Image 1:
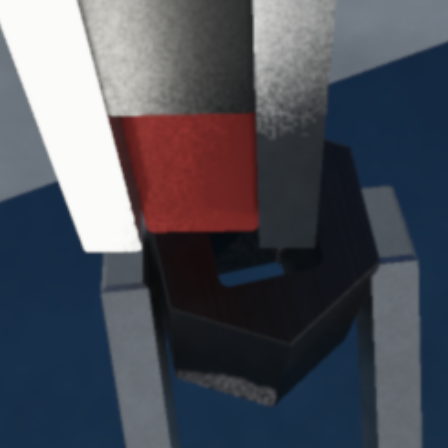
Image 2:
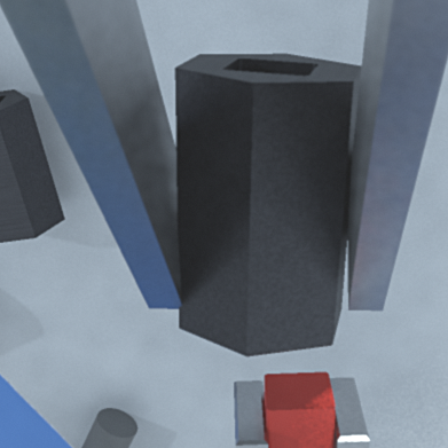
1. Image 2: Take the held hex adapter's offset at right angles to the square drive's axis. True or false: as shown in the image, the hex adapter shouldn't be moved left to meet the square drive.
True
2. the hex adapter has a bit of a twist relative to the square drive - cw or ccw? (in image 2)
cw
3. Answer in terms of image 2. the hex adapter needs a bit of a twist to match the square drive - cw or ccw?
ccw
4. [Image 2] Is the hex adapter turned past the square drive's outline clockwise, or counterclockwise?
clockwise
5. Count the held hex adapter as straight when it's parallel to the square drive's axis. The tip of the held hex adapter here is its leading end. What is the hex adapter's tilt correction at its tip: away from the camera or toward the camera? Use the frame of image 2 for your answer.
The tip needs 4° away from the camera.
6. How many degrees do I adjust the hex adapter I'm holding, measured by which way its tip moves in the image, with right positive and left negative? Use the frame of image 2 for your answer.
3°
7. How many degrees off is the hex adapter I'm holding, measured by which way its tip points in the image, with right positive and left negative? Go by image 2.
-3°
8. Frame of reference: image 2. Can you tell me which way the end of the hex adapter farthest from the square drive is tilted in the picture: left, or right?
Right
